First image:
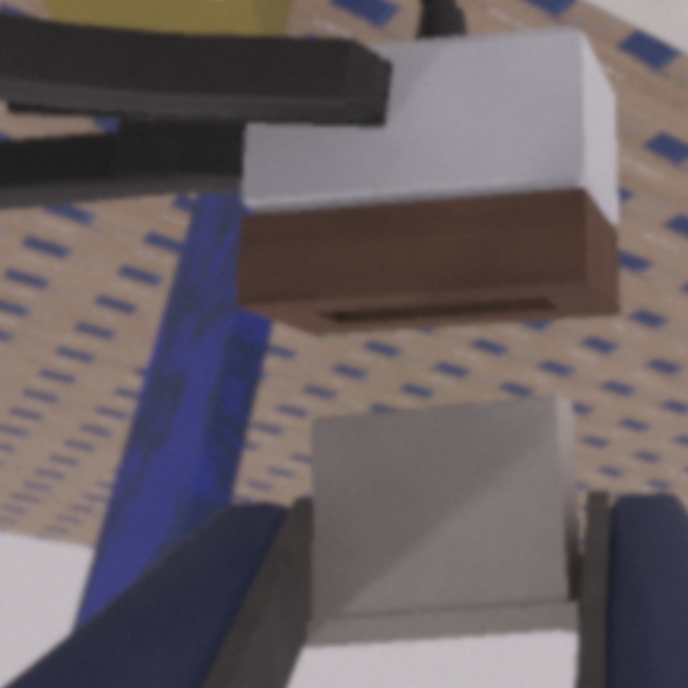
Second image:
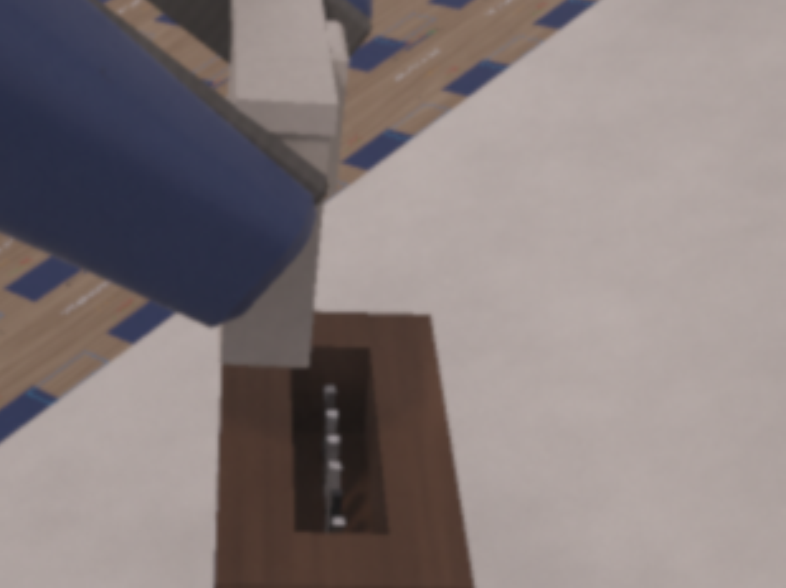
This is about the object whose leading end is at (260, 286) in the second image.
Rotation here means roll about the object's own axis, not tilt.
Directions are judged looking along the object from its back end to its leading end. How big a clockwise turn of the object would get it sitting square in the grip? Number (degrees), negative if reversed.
10.4

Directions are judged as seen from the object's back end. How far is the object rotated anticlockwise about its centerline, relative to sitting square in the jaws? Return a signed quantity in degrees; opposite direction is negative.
10.4
